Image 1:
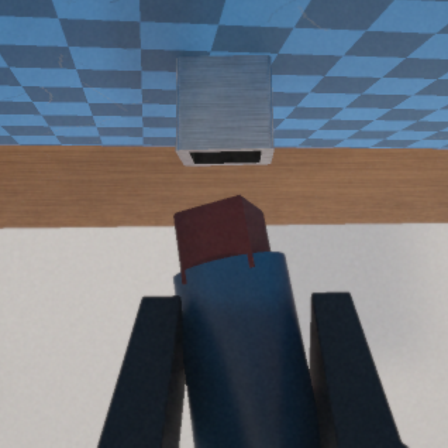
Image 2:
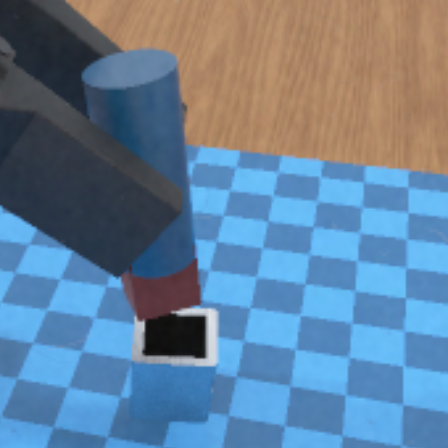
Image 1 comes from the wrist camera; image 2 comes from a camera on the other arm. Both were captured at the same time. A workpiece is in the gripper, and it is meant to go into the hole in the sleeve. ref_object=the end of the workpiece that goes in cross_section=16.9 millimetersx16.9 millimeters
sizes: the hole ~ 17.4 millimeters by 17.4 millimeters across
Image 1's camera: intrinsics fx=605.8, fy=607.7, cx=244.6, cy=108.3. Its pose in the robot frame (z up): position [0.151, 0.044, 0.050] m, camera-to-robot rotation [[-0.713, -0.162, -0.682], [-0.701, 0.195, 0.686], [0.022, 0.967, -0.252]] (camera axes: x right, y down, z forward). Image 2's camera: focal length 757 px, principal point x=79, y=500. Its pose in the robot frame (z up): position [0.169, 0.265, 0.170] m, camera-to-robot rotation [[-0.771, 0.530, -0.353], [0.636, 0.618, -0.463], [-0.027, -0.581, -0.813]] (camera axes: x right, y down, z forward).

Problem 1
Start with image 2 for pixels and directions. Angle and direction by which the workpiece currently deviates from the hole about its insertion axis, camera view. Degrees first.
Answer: 18° counterclockwise
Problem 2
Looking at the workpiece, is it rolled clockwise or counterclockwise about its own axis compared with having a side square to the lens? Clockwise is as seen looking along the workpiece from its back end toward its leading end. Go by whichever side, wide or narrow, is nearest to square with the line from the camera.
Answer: counterclockwise
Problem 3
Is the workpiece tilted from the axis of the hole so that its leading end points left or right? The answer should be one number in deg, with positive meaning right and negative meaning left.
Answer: 11
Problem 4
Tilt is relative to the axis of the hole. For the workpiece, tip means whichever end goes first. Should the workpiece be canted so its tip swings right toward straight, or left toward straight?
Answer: Left
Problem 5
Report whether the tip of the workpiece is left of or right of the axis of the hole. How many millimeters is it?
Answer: left, 4.6 mm
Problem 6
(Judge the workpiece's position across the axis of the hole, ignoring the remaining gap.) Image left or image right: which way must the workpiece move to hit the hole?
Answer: Image right
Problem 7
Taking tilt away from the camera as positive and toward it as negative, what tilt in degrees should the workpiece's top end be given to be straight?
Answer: -9°
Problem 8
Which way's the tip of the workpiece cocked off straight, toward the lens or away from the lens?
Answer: Toward
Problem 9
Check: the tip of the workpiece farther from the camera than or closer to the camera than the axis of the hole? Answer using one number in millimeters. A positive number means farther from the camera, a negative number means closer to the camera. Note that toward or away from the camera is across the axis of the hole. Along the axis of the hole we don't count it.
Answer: -1.8
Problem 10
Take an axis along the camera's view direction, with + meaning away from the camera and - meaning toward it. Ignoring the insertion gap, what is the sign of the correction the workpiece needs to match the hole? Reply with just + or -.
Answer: +
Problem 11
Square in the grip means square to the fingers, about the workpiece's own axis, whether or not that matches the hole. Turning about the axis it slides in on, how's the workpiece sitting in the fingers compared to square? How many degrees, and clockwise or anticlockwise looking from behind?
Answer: 19 degrees anticlockwise
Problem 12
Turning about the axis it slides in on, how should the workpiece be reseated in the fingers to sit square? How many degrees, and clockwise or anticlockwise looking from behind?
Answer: 19 degrees clockwise
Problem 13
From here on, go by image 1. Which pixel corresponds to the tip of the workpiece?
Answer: x=219, y=211
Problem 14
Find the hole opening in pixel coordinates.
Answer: x=226, y=157
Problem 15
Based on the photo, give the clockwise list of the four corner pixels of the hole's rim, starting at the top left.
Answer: x=188, y=152, x=261, y=150, x=259, y=162, x=194, y=164
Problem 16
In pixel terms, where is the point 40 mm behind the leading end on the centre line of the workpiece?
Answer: x=249, y=392
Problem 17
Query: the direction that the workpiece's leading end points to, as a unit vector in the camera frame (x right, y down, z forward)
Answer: [-0.18, -0.89, 0.43]
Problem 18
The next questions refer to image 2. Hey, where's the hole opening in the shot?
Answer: x=175, y=334
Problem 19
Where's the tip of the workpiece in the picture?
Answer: x=161, y=299
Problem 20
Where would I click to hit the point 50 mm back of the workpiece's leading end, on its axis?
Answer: x=133, y=97
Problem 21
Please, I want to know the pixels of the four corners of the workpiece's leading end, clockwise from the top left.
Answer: x=125, y=293, x=182, y=277, x=199, y=305, x=139, y=321
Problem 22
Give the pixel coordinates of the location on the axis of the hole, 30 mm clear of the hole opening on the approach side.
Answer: x=184, y=243
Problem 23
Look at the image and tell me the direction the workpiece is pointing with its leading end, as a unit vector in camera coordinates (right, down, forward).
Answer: [0.20, 0.70, 0.68]
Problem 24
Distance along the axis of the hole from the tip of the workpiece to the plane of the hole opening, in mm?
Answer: 13.7 mm
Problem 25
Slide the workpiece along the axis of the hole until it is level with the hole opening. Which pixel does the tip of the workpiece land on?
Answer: x=158, y=338
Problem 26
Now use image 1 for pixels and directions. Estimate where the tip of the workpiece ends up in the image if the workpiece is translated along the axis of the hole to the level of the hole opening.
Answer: x=218, y=154
